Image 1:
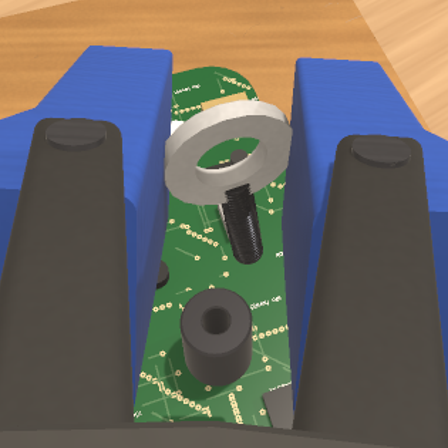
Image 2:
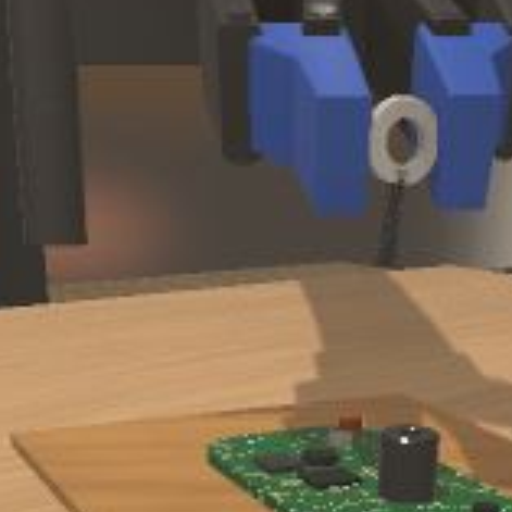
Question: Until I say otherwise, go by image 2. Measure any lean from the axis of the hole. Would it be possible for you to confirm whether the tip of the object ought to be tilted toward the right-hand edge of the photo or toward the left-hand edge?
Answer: It ought to be tilted toward the right-hand edge.

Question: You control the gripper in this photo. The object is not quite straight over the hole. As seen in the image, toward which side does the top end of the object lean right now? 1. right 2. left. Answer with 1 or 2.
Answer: 1

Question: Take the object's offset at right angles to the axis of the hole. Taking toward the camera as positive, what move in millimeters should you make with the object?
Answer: 3 mm

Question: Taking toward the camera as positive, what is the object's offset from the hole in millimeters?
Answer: -3 mm

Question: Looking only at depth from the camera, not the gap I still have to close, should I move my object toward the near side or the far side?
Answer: Toward the near side.

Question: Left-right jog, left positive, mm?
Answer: -6 mm

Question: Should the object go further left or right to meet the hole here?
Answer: right

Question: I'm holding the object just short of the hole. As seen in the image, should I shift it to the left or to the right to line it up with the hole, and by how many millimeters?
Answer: To the right, 6 mm
